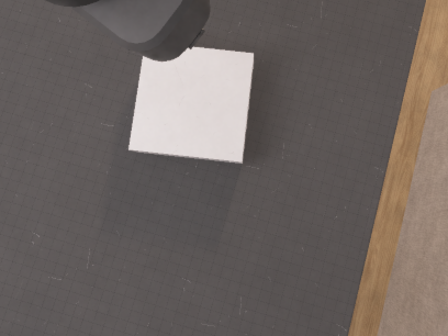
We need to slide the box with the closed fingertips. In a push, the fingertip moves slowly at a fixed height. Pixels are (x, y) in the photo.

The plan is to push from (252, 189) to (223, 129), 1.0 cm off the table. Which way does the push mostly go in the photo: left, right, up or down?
up

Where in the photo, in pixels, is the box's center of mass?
(194, 104)

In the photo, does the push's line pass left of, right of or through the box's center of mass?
Right of it

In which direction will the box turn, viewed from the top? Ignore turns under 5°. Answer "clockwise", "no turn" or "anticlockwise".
anticlockwise
